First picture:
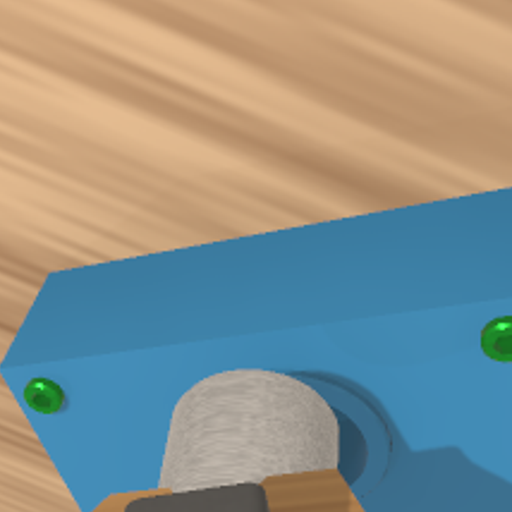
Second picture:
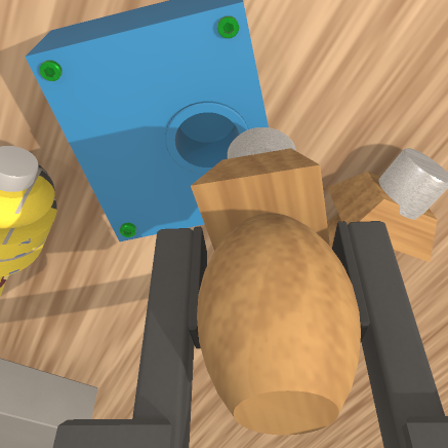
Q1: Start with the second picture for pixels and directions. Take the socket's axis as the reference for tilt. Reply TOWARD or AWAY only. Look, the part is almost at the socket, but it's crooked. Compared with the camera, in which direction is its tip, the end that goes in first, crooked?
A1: TOWARD
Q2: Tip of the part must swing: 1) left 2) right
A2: 1
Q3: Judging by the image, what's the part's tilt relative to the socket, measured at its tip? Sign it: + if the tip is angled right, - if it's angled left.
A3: 4.2°
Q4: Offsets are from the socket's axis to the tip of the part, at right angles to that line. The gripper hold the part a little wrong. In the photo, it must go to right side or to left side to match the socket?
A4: Left side
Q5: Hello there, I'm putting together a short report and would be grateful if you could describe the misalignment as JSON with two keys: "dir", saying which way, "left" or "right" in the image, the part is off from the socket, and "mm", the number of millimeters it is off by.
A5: {"dir": "right", "mm": 15.9}
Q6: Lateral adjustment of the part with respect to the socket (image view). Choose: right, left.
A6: Left
